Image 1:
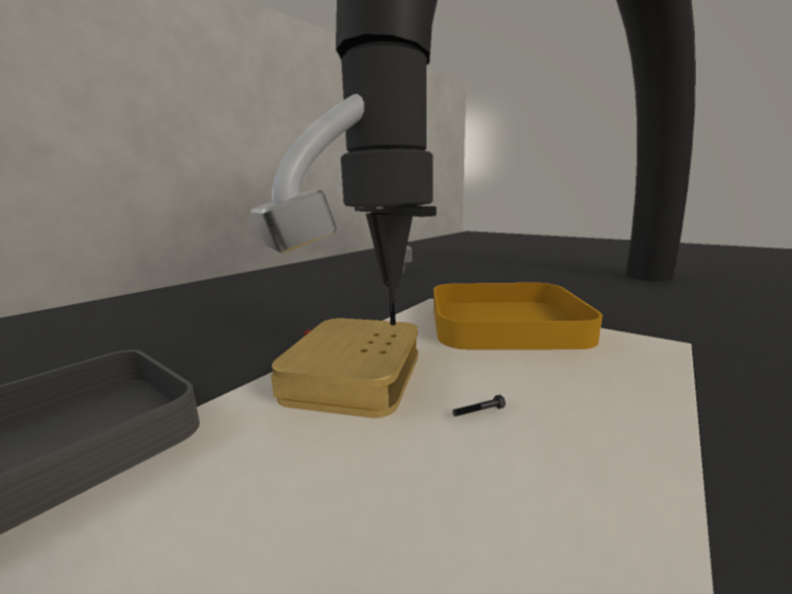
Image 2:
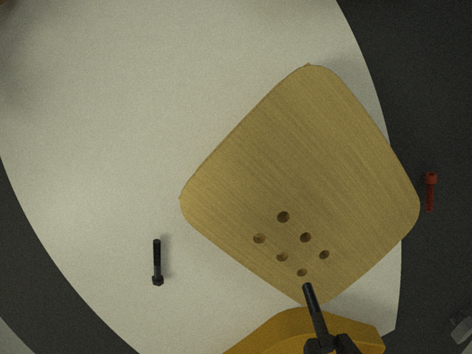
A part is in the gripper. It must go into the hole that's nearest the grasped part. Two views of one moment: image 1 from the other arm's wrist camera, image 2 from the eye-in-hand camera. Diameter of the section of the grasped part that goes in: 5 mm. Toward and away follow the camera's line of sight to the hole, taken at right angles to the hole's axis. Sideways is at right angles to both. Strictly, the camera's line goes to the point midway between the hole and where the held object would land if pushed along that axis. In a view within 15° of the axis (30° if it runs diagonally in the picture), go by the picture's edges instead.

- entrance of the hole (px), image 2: [302, 272]
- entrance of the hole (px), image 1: [393, 336]
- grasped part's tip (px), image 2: [306, 285]
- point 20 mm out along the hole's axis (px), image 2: [311, 301]
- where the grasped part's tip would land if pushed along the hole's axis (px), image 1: [393, 336]
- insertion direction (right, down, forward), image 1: [0.03, 0.96, 0.28]
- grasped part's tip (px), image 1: [393, 324]
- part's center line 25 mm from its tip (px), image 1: [392, 294]
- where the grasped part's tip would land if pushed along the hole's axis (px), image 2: [302, 272]
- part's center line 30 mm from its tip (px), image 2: [323, 337]

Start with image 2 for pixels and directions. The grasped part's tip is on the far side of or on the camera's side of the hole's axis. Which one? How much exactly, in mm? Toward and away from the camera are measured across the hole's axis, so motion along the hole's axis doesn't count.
0.0 mm
